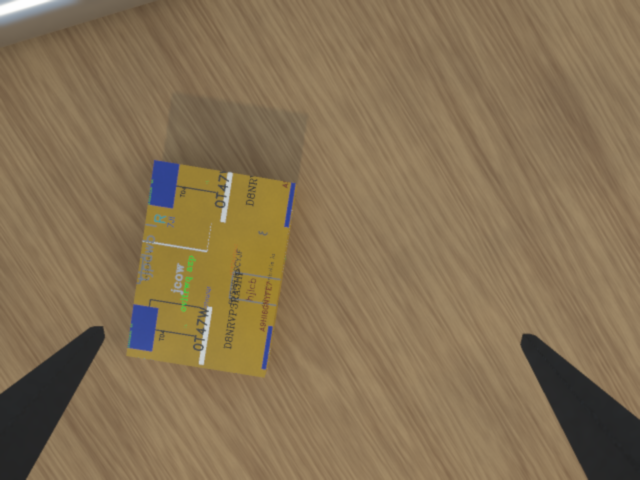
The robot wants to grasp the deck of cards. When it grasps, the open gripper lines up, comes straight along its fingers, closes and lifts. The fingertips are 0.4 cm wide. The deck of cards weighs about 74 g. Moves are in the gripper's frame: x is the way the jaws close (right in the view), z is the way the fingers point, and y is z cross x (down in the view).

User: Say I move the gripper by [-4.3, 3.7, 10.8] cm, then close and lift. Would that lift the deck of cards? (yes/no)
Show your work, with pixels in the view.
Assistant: Open fingertips: [115, 263] and [325, 267]
Their height above the table: 0.6 cm
Way in: clear.
The fingers overlap it by 1.2 cm from their tips.
Width at the pads: 6.2 cm
Once gripped, the pads press on it about 10° from head-on.
Weight: about 74 g
Center of mass: [214, 268]
The pads can hold that.
Answer: yes
